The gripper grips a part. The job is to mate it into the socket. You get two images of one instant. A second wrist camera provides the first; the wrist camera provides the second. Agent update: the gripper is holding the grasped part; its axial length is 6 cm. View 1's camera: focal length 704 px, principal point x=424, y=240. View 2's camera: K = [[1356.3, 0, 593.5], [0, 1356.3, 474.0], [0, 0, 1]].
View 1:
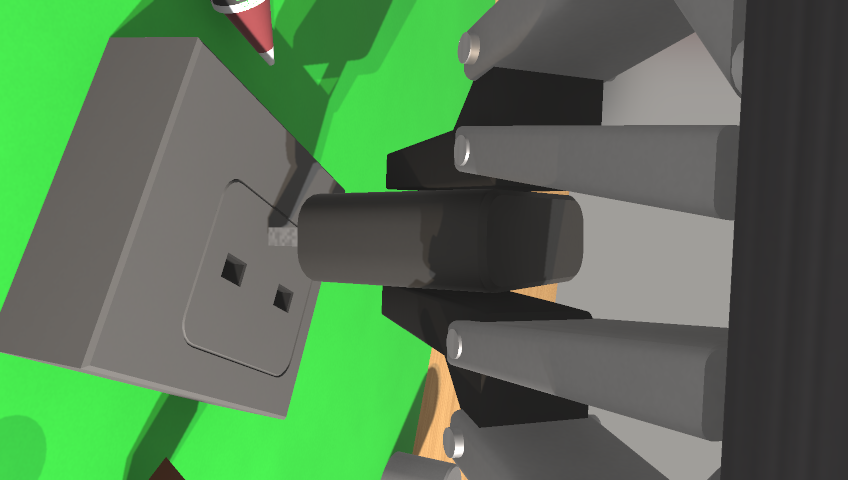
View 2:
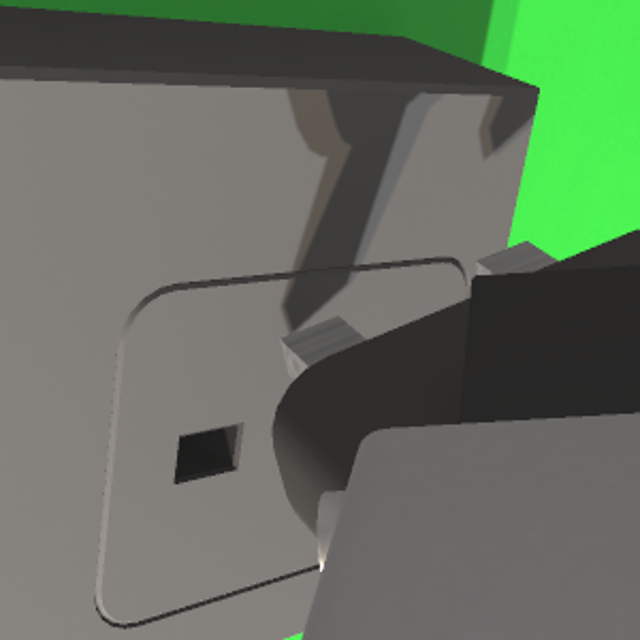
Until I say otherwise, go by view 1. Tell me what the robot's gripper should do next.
Tilt the part's rear end 3° down in the image and 14° away from the camera, pivoting on its tip. Twist it 22° clockwise, as seen from its rear end. Move the part 12.7 mm down in the image and 11.5 mm toward the camera. Then push it straight in.

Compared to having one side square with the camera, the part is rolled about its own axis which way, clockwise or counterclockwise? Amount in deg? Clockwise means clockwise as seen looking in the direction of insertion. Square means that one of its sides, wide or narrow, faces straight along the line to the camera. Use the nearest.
1° counterclockwise

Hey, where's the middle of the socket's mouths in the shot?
x=260, y=285

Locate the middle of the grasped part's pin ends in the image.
x=311, y=235

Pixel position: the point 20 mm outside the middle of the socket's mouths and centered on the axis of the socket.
x=340, y=296

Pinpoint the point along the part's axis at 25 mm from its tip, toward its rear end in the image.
x=395, y=237

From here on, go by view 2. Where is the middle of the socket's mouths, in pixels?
x=298, y=433

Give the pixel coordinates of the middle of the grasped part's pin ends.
x=409, y=303

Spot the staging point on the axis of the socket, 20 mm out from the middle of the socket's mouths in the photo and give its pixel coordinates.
x=434, y=518

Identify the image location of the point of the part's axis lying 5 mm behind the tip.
x=434, y=322

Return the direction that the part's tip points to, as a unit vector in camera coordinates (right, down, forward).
[-0.58, -0.47, 0.67]

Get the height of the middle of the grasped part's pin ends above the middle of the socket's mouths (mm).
4.7

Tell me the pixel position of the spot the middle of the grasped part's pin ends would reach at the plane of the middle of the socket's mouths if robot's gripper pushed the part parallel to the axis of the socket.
x=377, y=286

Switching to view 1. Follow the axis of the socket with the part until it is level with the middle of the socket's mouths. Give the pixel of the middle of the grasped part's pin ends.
x=294, y=234
